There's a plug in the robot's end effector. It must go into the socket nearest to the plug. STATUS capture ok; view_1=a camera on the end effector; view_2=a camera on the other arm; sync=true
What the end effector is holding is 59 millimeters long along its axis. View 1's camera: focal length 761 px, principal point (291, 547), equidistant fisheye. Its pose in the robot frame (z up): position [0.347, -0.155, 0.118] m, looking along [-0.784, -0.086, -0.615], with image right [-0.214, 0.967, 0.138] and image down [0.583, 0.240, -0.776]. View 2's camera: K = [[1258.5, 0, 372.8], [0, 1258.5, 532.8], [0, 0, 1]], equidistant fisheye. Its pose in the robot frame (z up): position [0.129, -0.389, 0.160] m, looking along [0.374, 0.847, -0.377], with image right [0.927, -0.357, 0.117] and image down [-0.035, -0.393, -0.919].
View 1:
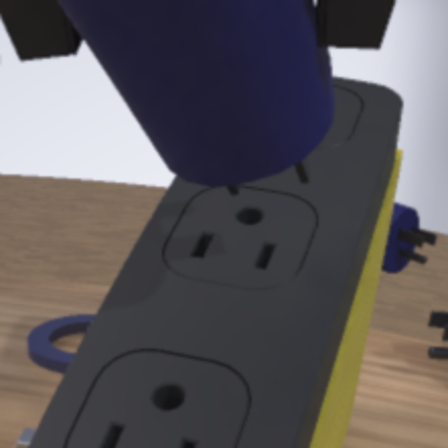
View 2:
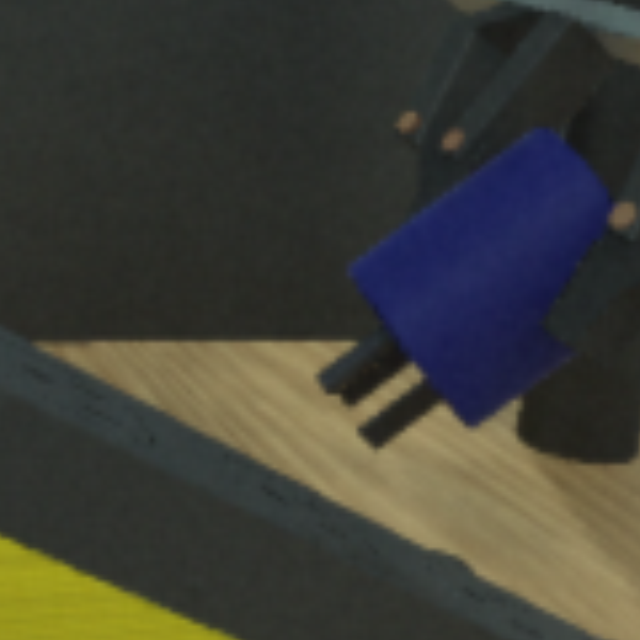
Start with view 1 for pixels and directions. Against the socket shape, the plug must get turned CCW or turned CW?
CW
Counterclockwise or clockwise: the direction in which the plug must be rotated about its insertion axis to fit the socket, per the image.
clockwise
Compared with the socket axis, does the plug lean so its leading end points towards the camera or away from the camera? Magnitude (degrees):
away, 14°
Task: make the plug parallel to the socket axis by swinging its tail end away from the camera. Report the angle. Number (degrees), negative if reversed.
14
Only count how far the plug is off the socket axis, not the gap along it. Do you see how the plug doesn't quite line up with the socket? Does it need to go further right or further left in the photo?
It needs to go further left.
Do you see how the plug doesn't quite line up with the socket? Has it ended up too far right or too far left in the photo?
It's ended up too far right.
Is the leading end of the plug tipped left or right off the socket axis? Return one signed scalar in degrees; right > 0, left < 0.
15
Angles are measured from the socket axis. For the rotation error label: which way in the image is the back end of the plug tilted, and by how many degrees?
Left, 15°
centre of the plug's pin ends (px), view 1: (269, 155)
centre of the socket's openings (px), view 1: (241, 233)
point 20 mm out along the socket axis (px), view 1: (239, 153)
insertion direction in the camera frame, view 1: [-0.02, 0.42, 0.91]
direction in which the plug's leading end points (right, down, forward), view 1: [0.23, 0.17, 0.96]
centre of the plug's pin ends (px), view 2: (338, 404)
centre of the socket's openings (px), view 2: (301, 508)
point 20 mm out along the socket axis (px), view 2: (360, 413)
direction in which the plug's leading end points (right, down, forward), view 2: [-0.80, 0.59, 0.15]
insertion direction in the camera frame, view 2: [-0.53, 0.83, 0.16]
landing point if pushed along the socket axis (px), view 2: (283, 492)
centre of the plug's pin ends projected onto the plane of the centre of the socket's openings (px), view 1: (269, 230)
